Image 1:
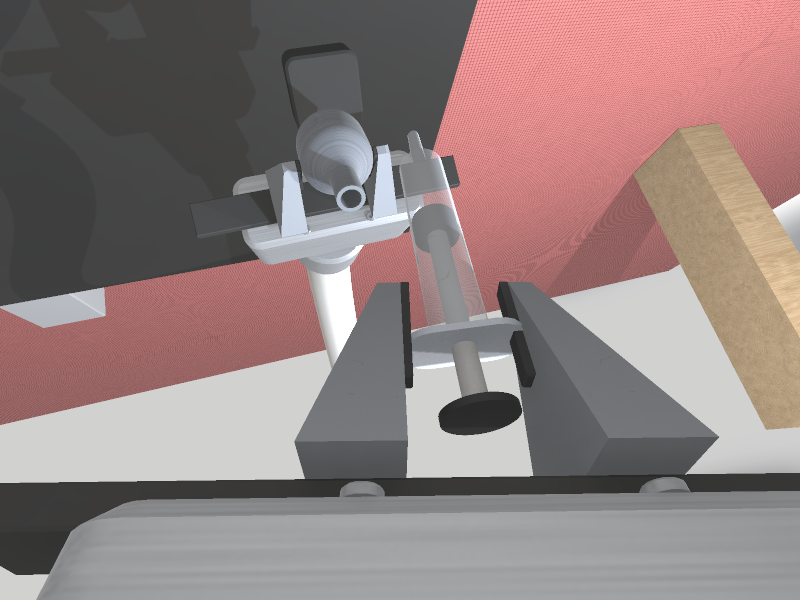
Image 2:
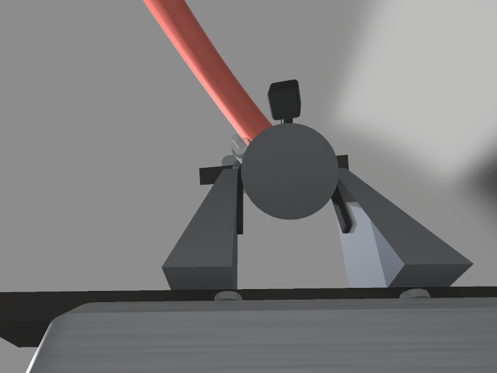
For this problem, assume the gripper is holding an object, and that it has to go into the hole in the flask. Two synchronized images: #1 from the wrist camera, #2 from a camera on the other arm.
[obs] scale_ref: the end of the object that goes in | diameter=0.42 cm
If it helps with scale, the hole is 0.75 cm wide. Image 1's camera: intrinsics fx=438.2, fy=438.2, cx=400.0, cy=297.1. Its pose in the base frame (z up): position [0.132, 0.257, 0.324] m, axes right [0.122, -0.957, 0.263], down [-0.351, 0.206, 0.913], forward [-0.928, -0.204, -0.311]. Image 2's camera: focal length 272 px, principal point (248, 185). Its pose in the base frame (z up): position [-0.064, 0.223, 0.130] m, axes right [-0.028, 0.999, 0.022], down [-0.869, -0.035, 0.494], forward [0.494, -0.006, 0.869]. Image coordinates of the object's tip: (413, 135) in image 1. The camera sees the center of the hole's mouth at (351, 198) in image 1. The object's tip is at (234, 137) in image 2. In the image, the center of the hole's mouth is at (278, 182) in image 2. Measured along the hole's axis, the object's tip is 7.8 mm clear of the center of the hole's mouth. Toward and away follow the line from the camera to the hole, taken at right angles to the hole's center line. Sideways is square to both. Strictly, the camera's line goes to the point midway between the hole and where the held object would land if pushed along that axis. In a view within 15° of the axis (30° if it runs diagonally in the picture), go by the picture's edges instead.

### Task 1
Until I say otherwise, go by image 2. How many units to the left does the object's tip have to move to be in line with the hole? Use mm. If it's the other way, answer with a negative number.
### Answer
-21

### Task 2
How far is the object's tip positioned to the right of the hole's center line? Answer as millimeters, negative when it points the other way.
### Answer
-21

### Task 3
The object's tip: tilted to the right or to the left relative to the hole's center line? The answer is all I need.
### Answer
Left

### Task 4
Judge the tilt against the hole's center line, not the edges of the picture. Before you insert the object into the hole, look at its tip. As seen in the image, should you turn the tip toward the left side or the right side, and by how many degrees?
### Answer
The right side, 9 degrees

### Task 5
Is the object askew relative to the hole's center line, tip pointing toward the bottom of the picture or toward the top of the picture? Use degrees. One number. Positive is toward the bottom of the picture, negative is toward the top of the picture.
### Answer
-7

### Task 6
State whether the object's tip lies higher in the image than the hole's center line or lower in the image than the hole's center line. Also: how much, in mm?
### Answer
Higher, 23 mm

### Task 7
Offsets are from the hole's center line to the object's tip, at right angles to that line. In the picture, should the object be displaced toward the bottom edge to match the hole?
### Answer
Yes

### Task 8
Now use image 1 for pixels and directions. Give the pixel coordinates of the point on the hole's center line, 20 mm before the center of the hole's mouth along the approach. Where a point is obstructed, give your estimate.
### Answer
(363, 231)

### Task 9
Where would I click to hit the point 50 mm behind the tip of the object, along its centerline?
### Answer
(440, 249)

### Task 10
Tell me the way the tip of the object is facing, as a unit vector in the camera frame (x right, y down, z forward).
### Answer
[-0.11, -0.77, 0.62]

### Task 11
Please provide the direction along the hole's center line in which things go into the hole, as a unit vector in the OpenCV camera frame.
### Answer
[-0.27, -0.67, 0.69]

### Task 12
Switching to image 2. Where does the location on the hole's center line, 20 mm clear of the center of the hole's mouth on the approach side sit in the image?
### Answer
(275, 184)

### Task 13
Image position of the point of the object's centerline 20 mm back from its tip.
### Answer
(243, 149)

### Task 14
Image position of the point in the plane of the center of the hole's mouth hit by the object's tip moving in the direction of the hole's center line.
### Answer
(233, 133)

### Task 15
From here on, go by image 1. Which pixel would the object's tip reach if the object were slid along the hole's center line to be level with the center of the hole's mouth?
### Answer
(406, 125)
